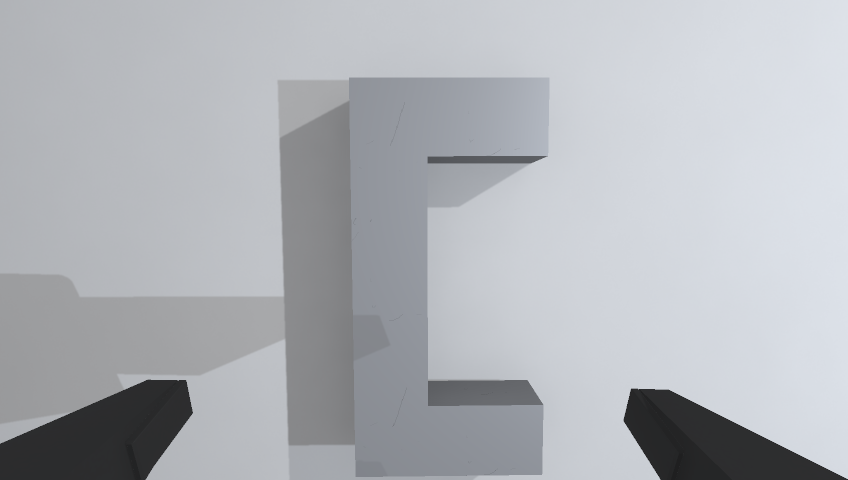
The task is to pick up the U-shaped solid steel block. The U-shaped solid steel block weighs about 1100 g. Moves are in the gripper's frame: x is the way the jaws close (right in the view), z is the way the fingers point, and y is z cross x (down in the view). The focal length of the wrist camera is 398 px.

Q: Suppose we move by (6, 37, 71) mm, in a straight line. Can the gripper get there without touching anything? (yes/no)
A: no
